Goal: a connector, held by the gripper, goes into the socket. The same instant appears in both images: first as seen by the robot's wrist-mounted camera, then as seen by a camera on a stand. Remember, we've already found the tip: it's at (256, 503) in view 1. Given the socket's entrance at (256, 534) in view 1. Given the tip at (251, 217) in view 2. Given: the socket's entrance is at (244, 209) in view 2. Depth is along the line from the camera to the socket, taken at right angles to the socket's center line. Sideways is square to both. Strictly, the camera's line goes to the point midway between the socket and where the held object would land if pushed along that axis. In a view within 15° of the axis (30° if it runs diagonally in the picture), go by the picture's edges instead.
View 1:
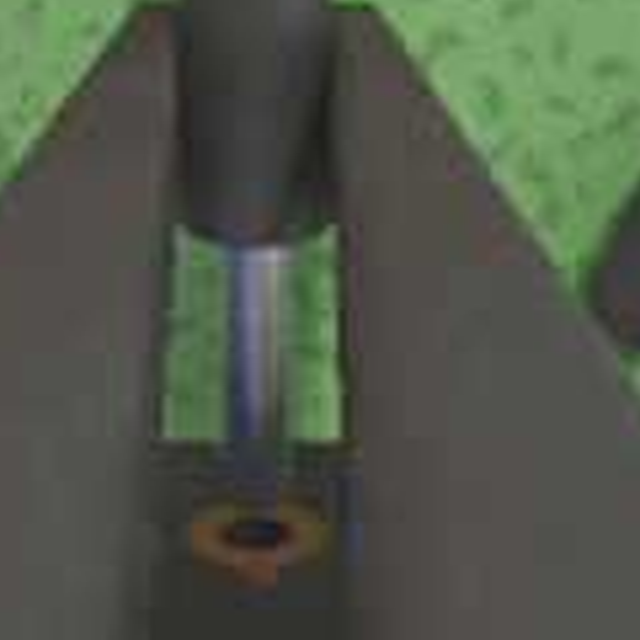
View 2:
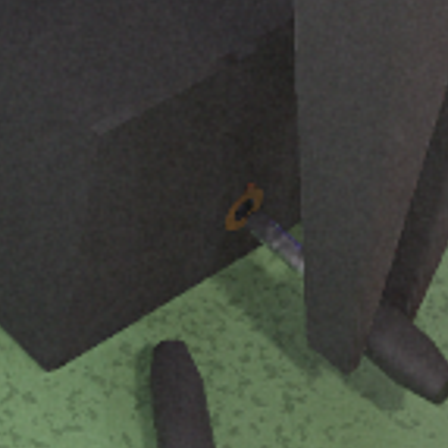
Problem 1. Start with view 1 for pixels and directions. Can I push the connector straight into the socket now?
Yes. It's lined up and straight, so push it straight in.
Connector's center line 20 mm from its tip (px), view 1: (255, 188)
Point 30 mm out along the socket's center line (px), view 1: (255, 57)
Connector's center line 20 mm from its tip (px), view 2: (338, 294)
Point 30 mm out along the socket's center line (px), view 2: (375, 325)
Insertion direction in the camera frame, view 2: [-0.66, -0.51, 0.55]
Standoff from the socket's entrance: 1.9 mm
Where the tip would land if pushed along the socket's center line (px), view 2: (243, 210)
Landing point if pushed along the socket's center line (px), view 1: (256, 532)
